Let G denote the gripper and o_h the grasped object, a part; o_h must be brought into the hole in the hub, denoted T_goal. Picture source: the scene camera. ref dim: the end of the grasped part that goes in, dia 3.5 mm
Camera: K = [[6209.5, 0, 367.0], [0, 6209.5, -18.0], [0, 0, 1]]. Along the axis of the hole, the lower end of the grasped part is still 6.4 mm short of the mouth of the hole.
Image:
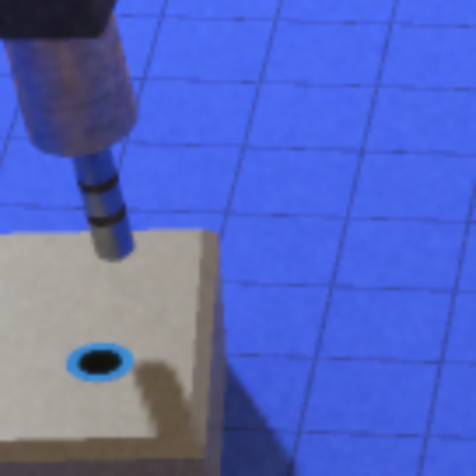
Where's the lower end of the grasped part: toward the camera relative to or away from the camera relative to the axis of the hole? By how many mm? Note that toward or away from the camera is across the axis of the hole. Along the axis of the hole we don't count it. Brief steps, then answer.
Tip at [116, 253], hole at [99, 362]
Gap along the axis ≈ 6.4 mm
Pushed straight in, it lands at [121, 314]
Its miss has a component of 46.6 px away from the camera
Scale that way ≈ 6.59 px/mm
Offset = 46.6 / 6.59 = 7.1 mm
=> Away, 7.1 mm

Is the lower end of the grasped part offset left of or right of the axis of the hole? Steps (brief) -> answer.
Tip at [116, 253], hole at [99, 362]
Gap along the axis ≈ 6.4 mm
Pushed straight in, it lands at [121, 314]
Its miss has a component of 24.7 px right
Scale that way ≈ 11.59 px/mm
Offset = 24.7 / 11.59 = 2.1 mm
=> Right

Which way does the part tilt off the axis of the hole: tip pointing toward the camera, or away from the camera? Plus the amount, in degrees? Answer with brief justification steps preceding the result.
If it were straight, the part would be seen about 56° from end-on
It's seen about 55° from end-on
Its tail end leans 56 - 55 = 1° toward the camera, so its tip points away from the camera
=> Away, 1°
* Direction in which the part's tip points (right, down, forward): [0.18, 0.82, 0.55]
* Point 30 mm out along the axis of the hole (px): [77, 67]
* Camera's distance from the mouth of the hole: 53.5 cm
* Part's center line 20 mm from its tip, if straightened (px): [102, 57]
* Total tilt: 8°
